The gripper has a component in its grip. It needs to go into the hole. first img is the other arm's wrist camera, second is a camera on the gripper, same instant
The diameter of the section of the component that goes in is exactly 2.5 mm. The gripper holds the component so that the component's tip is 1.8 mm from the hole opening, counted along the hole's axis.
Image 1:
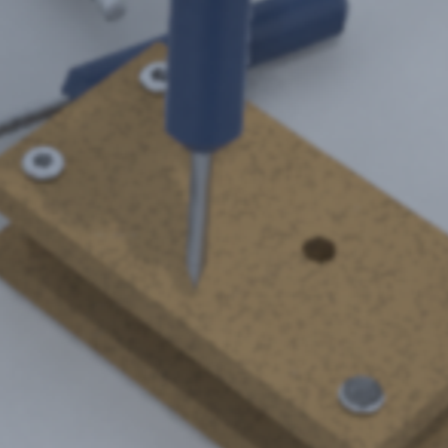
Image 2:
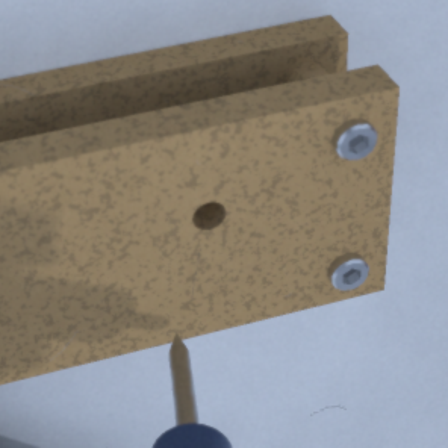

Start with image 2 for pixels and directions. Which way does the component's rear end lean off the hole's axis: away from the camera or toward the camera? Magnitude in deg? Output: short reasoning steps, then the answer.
Tip at [176, 335]
10 mm back along its center line: [183, 390]
If it were straight, that would be at [202, 404]
The difference has a component of 16.4 px toward the camera
At about 5.9 px/mm, that's 16.4 / 5.9 = 2.8 mm
Its rear end leans asin(2.8 / 10) = 16° that way, so its tip points away from the camera
Answer: toward, 16°
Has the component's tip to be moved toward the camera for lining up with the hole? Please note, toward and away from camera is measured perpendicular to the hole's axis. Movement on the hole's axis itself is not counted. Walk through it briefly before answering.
Image 2: tip at [176, 335], hole at [209, 216]
Image 1: tip at [194, 289], hole at [319, 249]
Let g be the gap along the axis, d the offset away from image 2's camera, and s the offset to the right in image 2
s ≈ -9.1 mm
In image 2 it looks 10.7 mm out along the axis: 0.7 g + 0.71 d + 0.04 s = 10.7
In image 1 it looks -6.1 mm out along the axis: 0.67 g - 0.7 d - 0.26 s = -6.1
Solving: g = 1.8 mm, d = 13.8 mm
Answer: yes
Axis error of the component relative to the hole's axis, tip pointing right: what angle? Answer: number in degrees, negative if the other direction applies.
8
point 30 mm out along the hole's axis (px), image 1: [344, 54]
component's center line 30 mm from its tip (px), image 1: [208, 40]
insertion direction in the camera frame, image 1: [-0.03, 0.59, 0.81]
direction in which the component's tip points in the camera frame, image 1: [-0.04, 0.81, 0.59]
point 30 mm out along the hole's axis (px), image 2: [321, 443]
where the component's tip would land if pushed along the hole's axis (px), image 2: [172, 323]
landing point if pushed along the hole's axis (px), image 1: [194, 299]
